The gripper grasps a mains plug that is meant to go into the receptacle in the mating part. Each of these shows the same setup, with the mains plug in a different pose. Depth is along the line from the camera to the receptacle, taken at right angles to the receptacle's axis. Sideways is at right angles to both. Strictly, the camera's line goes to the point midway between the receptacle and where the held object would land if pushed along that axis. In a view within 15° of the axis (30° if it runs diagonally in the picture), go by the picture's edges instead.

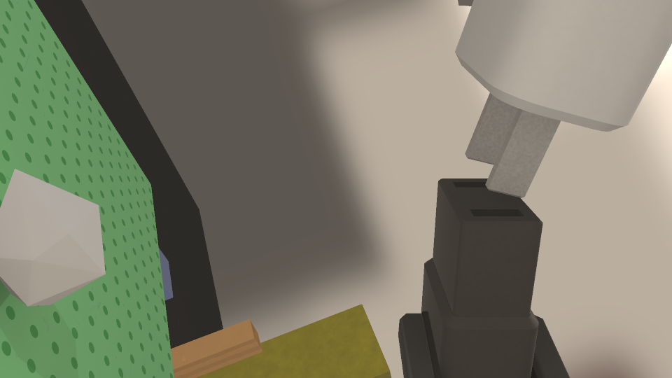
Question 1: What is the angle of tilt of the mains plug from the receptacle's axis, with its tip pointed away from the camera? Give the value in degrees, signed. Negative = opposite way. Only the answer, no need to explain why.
+1

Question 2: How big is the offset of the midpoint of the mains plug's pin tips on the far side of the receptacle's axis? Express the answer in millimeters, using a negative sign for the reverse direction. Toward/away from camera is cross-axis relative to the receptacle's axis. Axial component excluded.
+5.0

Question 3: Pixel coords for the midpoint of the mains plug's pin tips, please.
(491, 176)

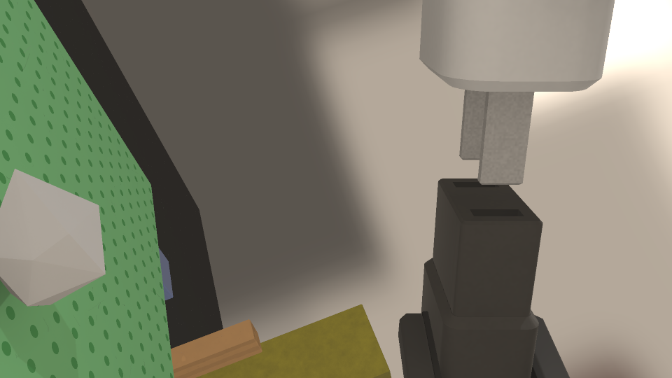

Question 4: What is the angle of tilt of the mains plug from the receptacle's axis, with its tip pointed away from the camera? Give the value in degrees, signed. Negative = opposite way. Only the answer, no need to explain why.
0

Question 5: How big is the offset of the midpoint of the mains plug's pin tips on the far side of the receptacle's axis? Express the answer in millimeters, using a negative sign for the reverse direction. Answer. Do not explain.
0.0

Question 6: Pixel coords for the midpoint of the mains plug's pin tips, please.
(488, 170)

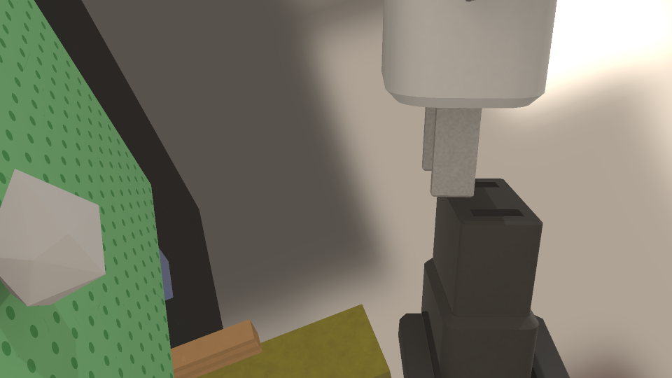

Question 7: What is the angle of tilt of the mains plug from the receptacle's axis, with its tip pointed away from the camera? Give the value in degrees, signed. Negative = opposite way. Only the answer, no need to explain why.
0

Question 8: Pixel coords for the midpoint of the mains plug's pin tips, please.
(445, 182)

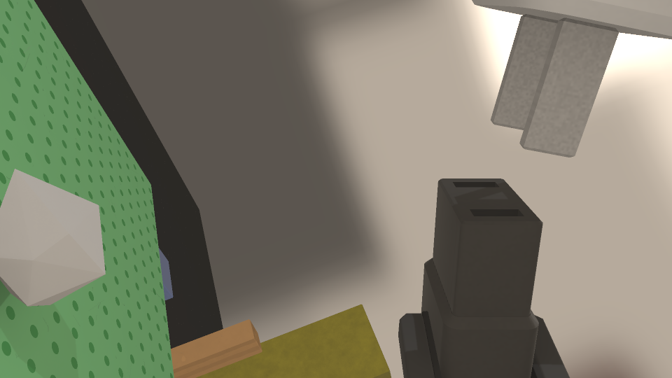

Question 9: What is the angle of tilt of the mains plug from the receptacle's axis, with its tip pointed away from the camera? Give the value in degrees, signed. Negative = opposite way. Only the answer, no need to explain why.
-4

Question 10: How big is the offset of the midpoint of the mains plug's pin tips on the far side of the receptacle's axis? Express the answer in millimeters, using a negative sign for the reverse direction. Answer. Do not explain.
-13.1

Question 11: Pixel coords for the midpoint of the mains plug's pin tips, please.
(527, 139)

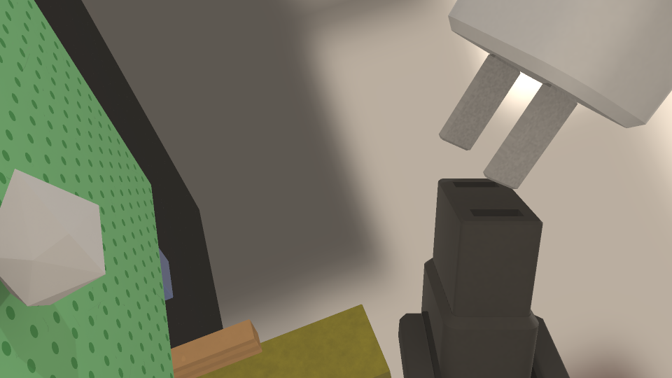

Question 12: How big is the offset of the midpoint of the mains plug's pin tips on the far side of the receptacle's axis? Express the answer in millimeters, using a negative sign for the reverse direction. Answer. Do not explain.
-3.7

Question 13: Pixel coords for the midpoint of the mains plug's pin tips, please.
(474, 162)

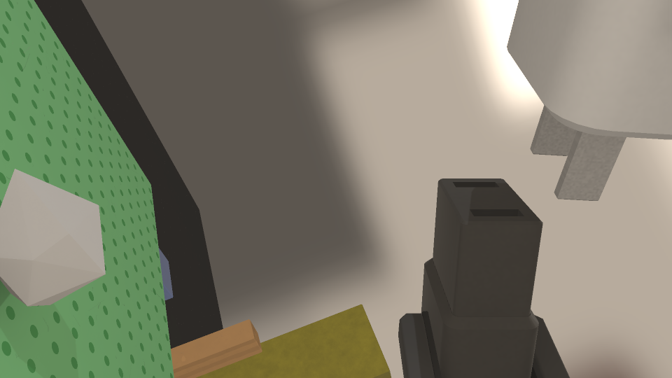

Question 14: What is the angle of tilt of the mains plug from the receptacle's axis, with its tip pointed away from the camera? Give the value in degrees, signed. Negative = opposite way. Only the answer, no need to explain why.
+14

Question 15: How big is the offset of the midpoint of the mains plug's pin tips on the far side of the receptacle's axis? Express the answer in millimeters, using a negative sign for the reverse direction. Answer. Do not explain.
+4.3

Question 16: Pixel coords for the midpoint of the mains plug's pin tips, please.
(561, 174)

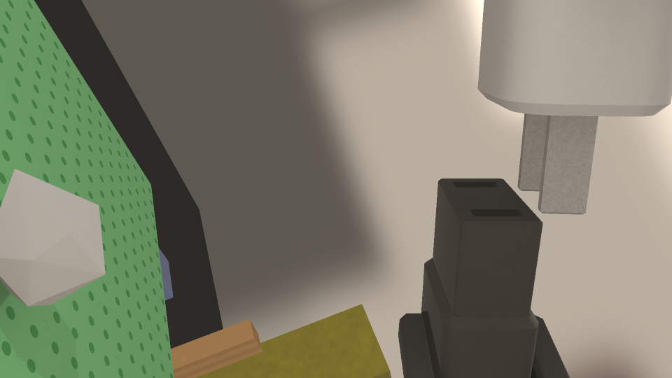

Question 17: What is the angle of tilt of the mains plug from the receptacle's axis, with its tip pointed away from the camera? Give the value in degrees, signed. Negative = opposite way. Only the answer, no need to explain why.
-5

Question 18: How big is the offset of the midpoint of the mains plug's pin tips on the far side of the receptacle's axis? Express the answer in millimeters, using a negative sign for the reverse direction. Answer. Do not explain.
-0.3

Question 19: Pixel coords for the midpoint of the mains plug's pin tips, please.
(548, 201)

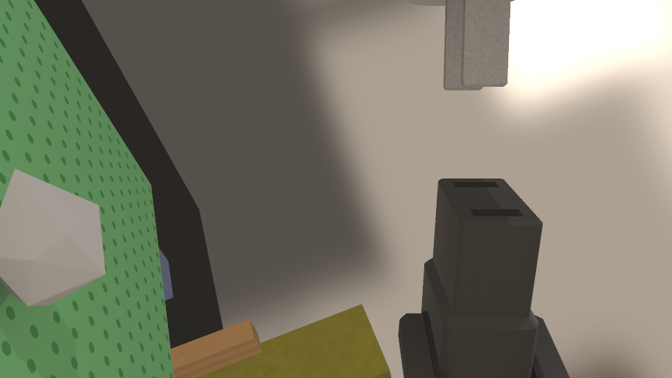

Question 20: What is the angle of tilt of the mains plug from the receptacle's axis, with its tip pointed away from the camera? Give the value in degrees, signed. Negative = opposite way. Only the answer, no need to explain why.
-11

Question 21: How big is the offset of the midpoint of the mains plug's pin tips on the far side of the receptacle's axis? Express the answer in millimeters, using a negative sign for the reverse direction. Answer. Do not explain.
+1.1

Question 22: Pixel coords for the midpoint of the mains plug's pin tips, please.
(472, 88)
